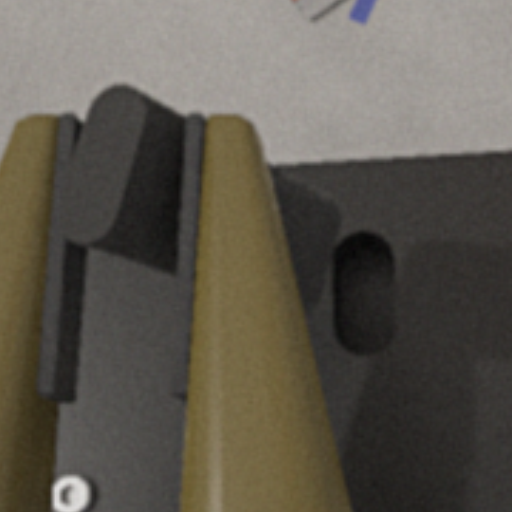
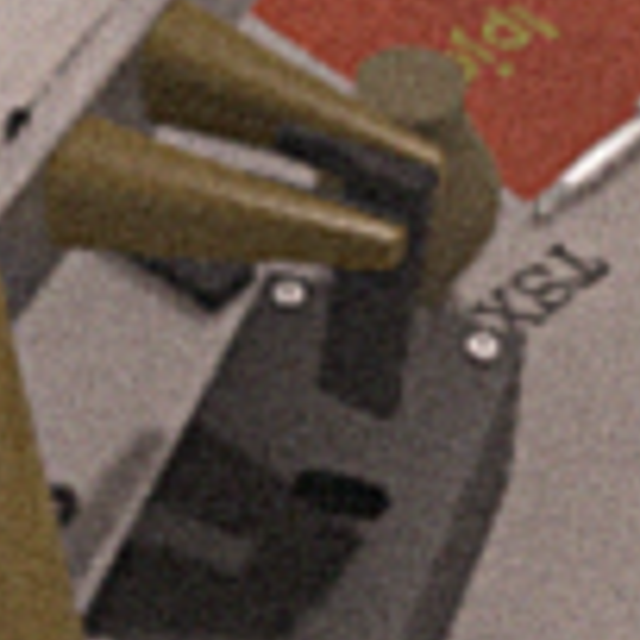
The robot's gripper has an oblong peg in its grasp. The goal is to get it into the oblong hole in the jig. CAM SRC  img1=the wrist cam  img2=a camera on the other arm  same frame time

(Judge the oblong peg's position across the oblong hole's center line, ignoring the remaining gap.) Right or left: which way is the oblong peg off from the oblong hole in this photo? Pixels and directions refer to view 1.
It's off to the left.
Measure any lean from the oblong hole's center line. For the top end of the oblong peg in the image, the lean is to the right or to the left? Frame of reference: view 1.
left
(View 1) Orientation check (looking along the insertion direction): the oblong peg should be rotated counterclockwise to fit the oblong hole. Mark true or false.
True
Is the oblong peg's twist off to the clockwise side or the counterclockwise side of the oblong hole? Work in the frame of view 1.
clockwise
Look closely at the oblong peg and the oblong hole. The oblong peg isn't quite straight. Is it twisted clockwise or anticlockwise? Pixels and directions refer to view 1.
clockwise
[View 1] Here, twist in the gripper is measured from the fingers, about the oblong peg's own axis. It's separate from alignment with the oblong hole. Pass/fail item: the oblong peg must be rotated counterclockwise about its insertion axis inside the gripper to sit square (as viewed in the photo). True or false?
True
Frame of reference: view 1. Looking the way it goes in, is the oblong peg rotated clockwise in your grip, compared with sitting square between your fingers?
Yes
